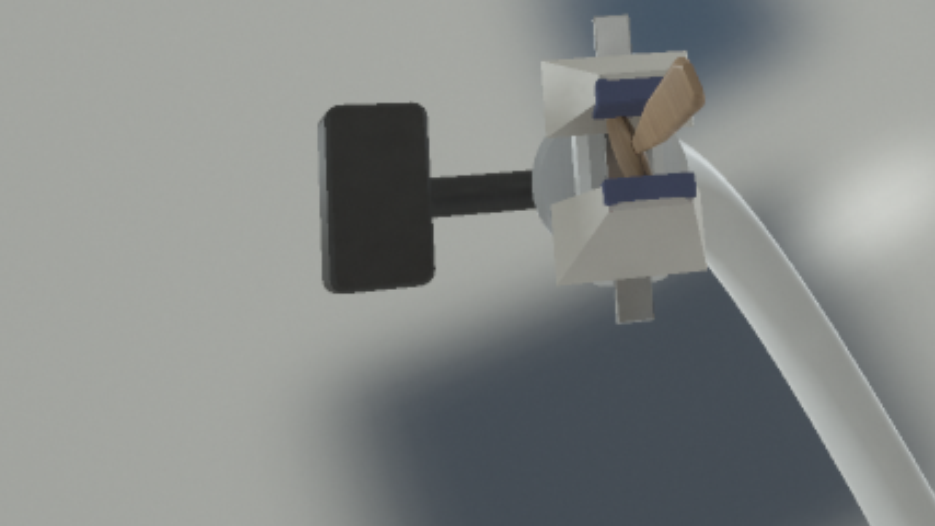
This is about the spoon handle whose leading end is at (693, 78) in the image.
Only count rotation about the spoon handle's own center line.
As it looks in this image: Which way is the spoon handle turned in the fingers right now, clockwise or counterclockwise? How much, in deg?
Counterclockwise, 18 degrees
